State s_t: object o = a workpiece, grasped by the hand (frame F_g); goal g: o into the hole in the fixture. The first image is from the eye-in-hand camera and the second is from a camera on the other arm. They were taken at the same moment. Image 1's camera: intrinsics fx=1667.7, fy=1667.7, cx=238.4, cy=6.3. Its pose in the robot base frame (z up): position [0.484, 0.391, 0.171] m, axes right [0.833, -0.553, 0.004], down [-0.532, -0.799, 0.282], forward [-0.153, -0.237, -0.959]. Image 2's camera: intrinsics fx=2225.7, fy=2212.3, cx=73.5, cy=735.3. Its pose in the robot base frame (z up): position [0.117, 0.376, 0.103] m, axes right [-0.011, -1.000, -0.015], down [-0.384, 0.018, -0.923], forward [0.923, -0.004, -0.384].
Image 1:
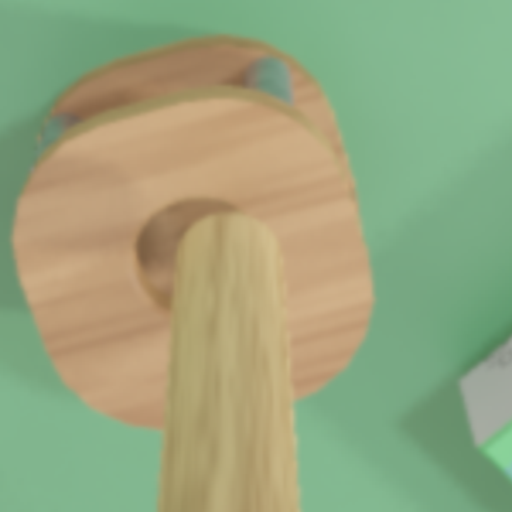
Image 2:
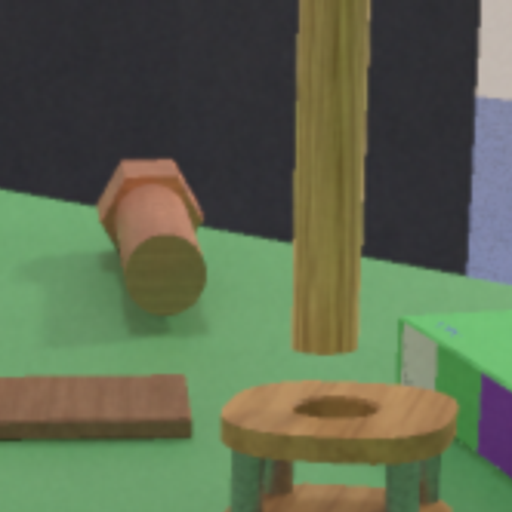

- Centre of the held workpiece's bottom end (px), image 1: (229, 262)
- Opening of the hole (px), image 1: (197, 261)
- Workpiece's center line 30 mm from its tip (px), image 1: (228, 431)
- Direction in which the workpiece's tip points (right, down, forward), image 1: [0.00, -0.28, 0.96]
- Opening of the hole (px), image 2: (335, 407)
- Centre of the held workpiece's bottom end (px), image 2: (324, 347)
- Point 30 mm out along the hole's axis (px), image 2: (341, 204)
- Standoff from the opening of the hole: 0.008 m
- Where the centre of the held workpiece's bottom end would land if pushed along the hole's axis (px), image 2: (323, 399)
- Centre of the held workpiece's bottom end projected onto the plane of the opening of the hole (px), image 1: (229, 226)
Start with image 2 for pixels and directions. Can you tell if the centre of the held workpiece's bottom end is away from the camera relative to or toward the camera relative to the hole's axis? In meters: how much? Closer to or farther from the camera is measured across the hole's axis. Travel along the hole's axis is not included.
Away, 0.004 m
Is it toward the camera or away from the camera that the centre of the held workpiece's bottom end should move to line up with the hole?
Toward
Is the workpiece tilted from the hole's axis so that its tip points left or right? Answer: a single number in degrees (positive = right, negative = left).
0
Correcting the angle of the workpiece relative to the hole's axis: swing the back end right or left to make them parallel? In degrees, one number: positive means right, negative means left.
0
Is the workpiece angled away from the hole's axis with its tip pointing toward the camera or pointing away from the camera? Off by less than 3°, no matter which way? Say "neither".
neither
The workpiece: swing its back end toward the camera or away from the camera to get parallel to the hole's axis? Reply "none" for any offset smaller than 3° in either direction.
none
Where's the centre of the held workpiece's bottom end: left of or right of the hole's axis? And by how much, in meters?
Left, 0.002 m
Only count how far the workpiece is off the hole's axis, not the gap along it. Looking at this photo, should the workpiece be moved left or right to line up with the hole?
It should be moved right.
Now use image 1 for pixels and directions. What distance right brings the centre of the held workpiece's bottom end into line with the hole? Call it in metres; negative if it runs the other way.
-0.003
